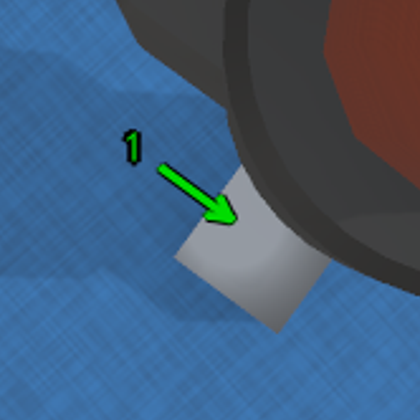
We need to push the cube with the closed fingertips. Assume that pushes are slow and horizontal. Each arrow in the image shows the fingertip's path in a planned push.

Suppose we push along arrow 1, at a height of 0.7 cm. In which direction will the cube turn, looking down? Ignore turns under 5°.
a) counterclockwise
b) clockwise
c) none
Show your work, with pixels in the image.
The push goes from (162, 168) to (230, 219).
In the image, it goes mostly right.
The center of mass is at (261, 241).
The push's line passes through the center of mass.
Pushing right, through the center of mass, slides it with almost no turn.
Answer: c
